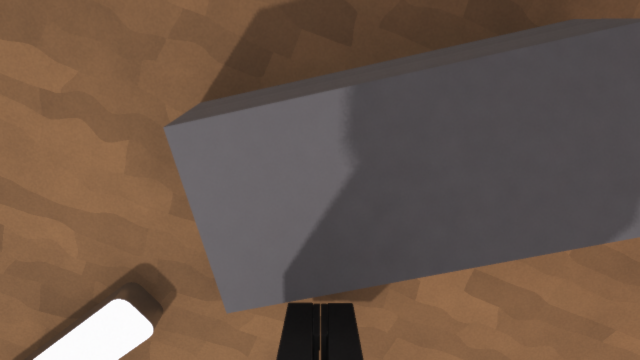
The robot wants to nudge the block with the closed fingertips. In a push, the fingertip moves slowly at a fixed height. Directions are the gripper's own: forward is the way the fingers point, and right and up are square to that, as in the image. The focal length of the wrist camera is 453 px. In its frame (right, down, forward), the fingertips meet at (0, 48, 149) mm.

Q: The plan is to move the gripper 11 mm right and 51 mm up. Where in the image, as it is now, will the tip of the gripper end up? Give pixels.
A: (359, 181)

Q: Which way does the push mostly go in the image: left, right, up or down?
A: up

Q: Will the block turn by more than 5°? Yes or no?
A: Yes
